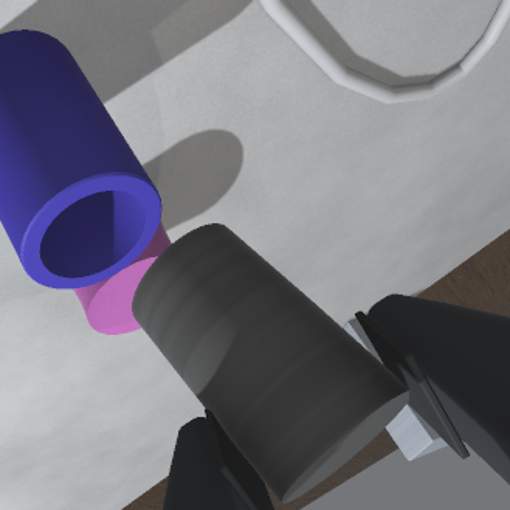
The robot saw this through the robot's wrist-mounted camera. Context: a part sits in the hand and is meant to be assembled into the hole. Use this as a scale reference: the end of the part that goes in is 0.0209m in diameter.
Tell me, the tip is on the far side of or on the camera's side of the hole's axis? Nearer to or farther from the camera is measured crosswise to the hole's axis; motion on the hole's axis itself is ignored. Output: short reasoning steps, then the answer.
Tip at (182, 276), hole at (93, 237)
Gap along the axis ≈ 26.5 mm
Pushed straight in, it lands at (111, 158)
Its miss has a component of 56.5 px towards the camera
Scale that way ≈ 3.8 px/mm
Offset = 56.5 / 3.8 = 14.9 mm
So: camera's side
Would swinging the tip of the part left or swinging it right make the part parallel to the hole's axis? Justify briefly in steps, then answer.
Tip at (182, 276)
30 mm back along its center line: (319, 420)
If it were straight, that would be at (283, 441)
The difference has a component of 42.7 px right
At about 7.58 px/mm, that's 42.7 / 7.58 = 5.6 mm
Its tail end leans asin(5.6 / 30) = 11° that way, so its tip points left
So: right
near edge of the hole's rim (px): (72, 203)
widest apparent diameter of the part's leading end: 130 px
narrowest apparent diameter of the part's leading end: 58 px
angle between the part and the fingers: 52°
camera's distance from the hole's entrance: 13.2 cm
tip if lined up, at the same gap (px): (154, 346)
